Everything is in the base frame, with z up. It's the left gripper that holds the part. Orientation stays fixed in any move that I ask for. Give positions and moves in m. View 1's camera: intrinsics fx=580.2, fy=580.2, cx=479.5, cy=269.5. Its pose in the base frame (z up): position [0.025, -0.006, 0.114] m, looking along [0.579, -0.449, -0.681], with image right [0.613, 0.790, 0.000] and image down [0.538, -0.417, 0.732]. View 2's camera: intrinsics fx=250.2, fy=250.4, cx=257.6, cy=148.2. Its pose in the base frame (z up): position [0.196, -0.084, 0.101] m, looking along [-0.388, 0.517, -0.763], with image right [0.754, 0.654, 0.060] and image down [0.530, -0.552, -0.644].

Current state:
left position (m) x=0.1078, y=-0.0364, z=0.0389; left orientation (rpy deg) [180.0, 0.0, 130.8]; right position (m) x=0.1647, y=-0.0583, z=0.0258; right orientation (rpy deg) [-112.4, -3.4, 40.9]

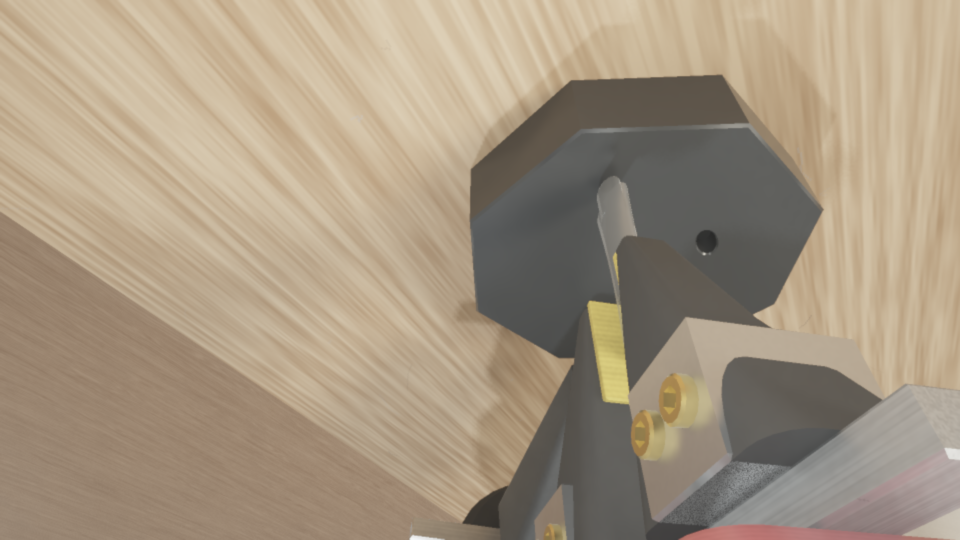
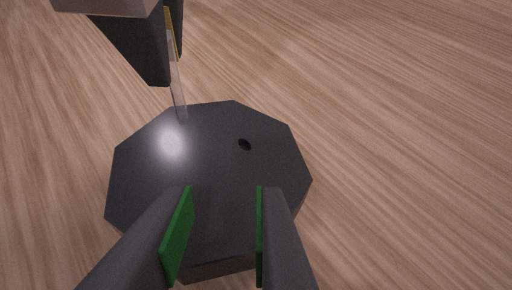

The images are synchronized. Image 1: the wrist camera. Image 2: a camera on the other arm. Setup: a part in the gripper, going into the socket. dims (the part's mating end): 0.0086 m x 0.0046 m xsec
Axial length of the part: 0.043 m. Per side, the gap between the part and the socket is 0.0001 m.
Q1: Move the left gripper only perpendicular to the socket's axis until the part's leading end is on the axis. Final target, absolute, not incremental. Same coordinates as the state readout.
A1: x=0.1403, y=-0.0255, z=0.0389
